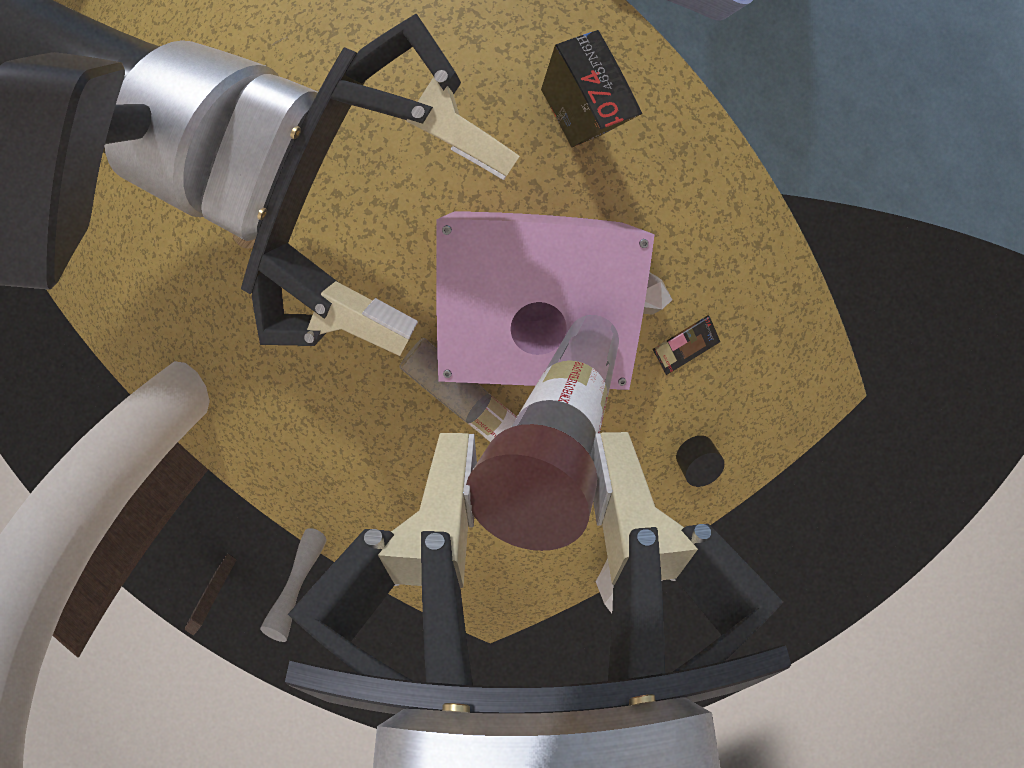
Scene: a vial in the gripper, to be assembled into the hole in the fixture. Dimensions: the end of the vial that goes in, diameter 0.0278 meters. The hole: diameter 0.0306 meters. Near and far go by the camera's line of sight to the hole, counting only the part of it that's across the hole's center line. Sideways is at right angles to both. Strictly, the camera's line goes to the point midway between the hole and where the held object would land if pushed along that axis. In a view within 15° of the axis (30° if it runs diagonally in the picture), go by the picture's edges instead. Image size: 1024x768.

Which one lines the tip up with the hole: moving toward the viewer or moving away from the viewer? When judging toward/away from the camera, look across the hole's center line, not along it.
toward
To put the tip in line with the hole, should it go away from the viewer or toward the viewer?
toward
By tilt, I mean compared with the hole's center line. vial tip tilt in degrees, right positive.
16
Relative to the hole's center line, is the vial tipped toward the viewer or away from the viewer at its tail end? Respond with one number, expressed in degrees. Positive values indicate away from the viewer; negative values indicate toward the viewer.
-8
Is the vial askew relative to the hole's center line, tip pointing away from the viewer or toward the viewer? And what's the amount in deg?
away, 8 degrees
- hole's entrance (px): (538, 329)
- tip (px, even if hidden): (593, 339)
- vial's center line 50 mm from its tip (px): (578, 377)
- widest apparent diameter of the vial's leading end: 46 px
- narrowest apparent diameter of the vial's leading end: 43 px
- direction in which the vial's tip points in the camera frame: [0.31, -0.42, 0.86]
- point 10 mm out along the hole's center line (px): (539, 335)
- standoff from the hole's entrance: 8.2 mm
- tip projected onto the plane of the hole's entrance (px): (590, 334)
